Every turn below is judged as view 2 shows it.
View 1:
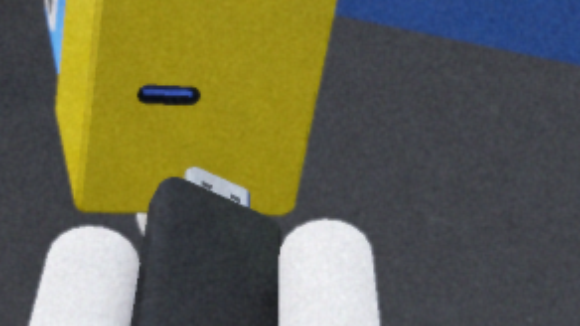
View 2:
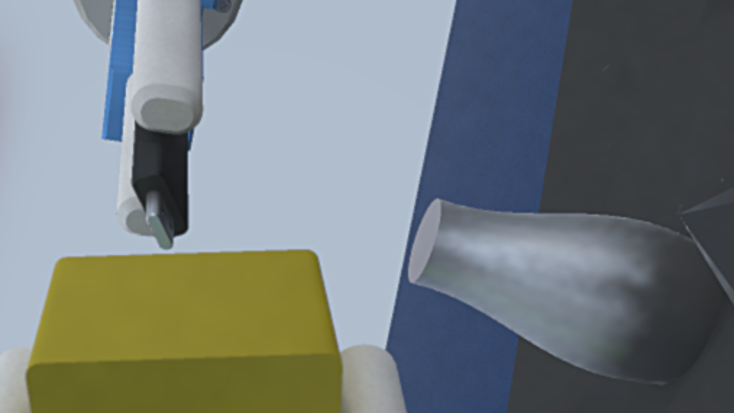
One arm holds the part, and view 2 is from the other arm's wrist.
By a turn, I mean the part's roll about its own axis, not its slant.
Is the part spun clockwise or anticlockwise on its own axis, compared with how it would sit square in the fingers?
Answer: Anticlockwise
